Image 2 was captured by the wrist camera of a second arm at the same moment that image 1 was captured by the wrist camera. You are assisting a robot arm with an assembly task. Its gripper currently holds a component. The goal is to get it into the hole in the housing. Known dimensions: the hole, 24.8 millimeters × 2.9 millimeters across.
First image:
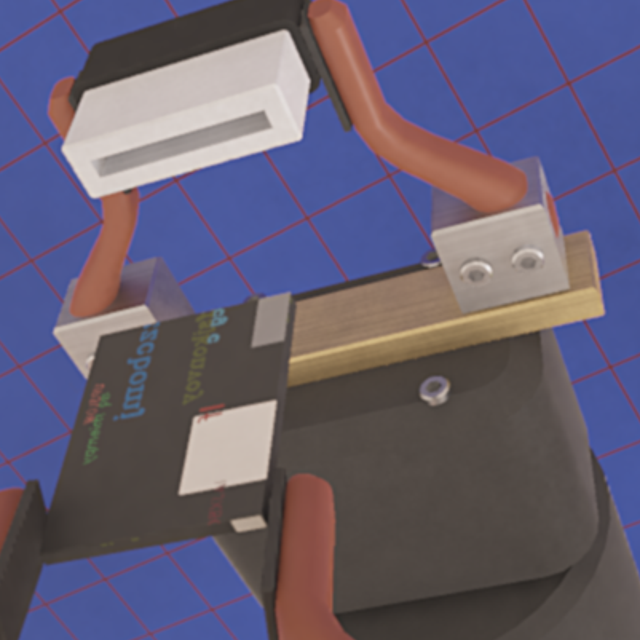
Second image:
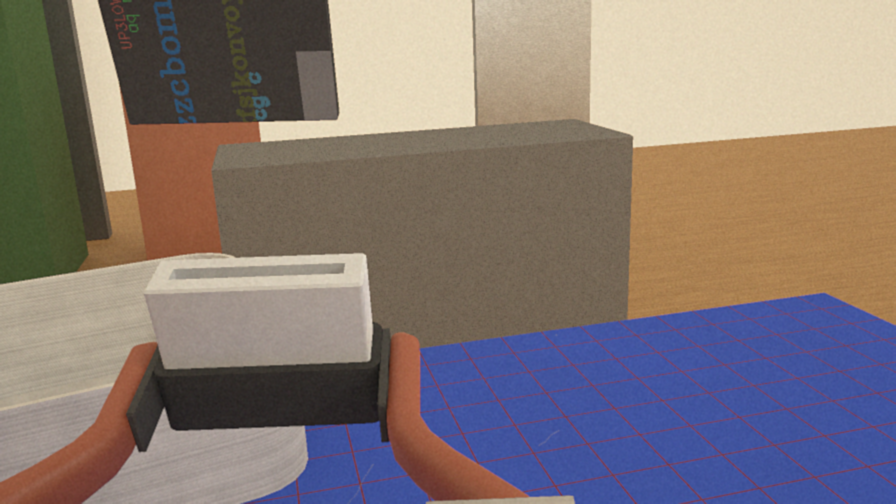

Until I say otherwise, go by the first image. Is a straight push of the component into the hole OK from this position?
Not yet. Shift the component 7 mm to the left and 5 mm nearer to the camera. Then slide it straight in.
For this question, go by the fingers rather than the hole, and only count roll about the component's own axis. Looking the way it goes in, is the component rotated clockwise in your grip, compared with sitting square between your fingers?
No
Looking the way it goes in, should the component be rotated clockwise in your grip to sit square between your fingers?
Yes
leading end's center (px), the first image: (197, 319)
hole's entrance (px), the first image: (180, 144)
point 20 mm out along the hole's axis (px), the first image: (153, 241)
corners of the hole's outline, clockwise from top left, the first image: (89, 160), (264, 109), (273, 128), (100, 178)
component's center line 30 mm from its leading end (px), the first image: (153, 525)
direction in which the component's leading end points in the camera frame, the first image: [0.04, -0.68, 0.73]
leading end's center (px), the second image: (235, 119)
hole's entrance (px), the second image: (257, 271)
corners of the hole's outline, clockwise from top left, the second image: (173, 268), (345, 262), (343, 273), (168, 279)
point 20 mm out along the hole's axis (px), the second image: (234, 141)
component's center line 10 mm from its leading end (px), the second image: (220, 33)
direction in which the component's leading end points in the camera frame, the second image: [0.02, 0.85, 0.53]
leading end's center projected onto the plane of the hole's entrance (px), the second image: (268, 302)
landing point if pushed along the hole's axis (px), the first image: (225, 188)
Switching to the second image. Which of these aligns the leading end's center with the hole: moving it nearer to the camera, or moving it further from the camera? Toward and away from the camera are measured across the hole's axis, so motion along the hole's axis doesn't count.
further
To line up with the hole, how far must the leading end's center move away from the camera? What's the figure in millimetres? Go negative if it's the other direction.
8
